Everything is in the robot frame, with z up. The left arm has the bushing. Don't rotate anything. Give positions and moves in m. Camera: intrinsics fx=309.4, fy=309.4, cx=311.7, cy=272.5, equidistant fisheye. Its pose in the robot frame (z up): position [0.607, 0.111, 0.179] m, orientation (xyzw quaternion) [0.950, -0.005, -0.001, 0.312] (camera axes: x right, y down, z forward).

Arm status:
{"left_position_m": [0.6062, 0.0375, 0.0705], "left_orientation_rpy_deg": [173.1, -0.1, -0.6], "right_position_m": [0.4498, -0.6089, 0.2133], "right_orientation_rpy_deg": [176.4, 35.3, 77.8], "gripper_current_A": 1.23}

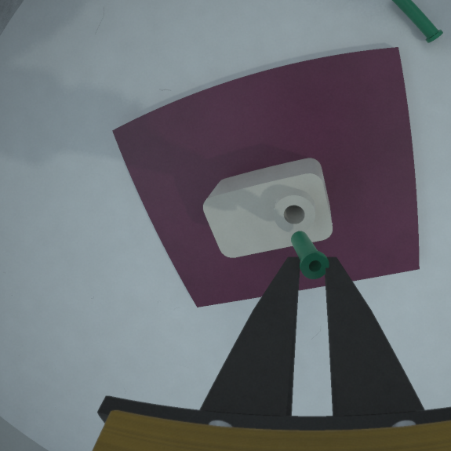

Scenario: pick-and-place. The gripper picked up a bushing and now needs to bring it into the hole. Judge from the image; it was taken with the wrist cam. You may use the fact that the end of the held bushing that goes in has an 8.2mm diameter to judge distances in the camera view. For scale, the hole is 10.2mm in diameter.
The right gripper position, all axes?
[0.4498, -0.6089, 0.2133]
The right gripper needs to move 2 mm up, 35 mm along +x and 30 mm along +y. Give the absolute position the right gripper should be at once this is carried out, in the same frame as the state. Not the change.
[0.4848, -0.5789, 0.2153]
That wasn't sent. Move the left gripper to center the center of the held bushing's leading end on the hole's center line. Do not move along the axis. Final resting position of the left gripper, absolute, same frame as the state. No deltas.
[0.6036, 0.0463, 0.0705]
